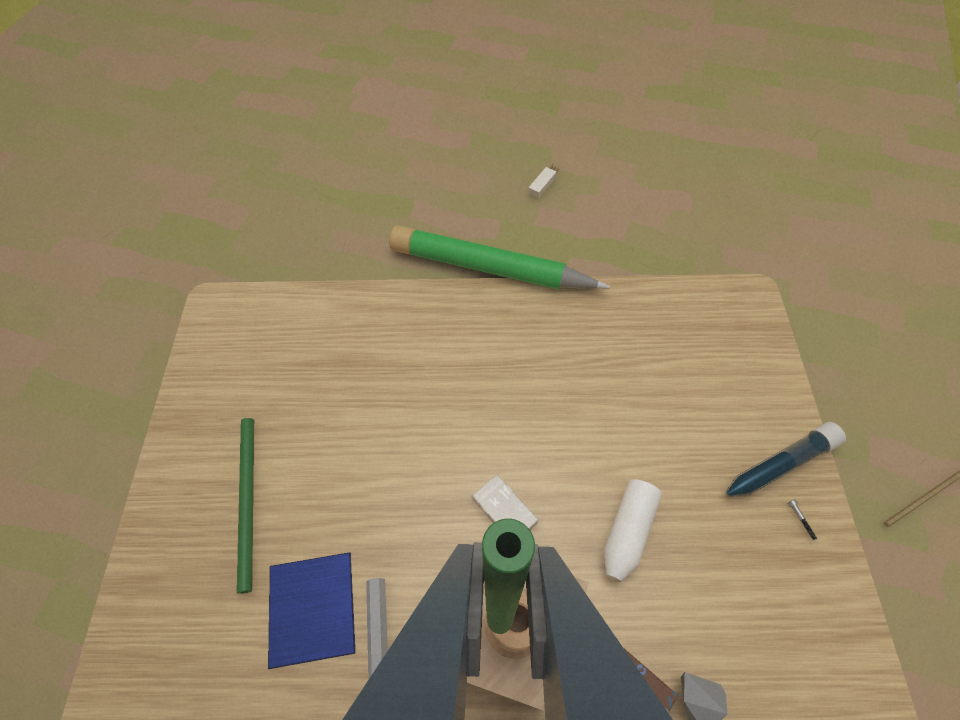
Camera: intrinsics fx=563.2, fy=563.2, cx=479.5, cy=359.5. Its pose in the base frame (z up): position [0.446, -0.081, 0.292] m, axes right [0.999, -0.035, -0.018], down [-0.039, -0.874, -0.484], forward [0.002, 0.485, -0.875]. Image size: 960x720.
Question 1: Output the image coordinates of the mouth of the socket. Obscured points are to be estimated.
(517, 618)
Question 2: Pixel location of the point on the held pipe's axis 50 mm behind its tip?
(503, 591)
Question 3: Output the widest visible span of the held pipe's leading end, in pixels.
28 px
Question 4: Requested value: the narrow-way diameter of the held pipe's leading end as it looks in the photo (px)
26 px
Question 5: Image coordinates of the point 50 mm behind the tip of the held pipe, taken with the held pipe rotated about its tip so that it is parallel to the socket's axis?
(503, 598)
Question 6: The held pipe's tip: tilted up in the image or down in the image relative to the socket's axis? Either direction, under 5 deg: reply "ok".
ok
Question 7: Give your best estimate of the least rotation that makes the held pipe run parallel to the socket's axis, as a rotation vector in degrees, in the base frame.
[1, 0, 0]
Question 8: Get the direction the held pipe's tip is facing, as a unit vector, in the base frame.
[0.00, -0.02, -1.00]
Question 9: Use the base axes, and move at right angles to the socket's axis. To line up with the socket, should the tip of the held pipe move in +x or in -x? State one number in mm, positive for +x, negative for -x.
6.0
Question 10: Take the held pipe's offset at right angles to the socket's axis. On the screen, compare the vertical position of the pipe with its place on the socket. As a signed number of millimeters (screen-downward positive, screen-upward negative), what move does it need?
-2.3 mm
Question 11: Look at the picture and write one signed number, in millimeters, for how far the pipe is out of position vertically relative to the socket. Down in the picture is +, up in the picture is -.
+2.3 mm
